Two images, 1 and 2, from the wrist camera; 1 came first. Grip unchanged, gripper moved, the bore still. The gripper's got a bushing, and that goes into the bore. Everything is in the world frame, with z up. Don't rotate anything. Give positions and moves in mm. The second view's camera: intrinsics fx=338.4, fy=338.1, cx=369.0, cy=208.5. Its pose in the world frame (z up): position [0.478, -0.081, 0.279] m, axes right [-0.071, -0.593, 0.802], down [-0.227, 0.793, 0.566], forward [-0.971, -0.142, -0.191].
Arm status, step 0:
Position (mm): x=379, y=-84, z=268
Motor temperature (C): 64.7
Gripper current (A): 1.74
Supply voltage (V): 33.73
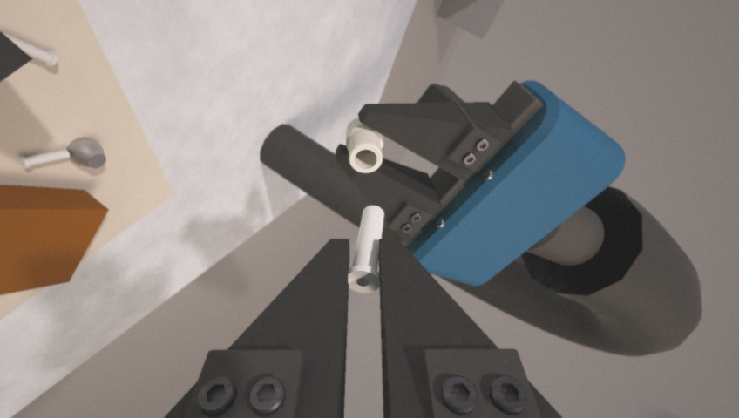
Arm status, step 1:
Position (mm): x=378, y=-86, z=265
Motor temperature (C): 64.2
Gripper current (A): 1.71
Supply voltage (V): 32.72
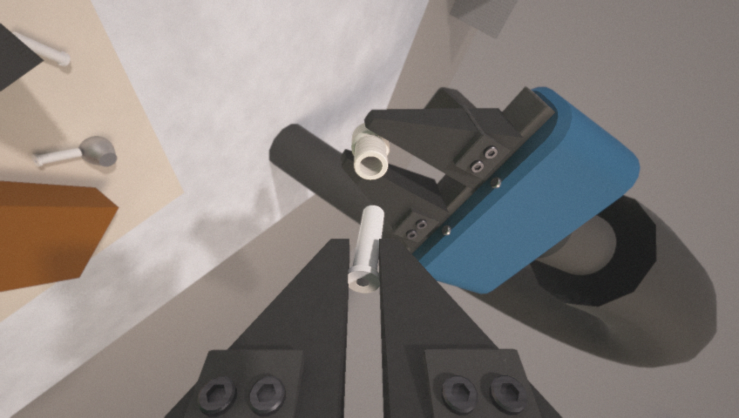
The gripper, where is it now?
x=378, y=-86, z=265
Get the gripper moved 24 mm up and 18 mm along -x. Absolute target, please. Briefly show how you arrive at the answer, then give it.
Now at x=378, y=-86, z=265
Move by x=-18, y=0, z=24
x: 378 - 18 = 360
y: -86 + 0 = -86
z: 265 + 24 = 289
Answer: x=360, y=-86, z=289
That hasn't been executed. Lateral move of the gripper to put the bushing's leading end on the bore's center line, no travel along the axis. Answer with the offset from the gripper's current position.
x=1, y=0, z=-1
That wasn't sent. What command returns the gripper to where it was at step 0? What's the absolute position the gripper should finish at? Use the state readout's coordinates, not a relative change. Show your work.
Now at x=378, y=-86, z=265
Move by x=1, y=2, z=3
x: 378 + 1 = 379
y: -86 + 2 = -84
z: 265 + 3 = 268
Answer: x=379, y=-84, z=268
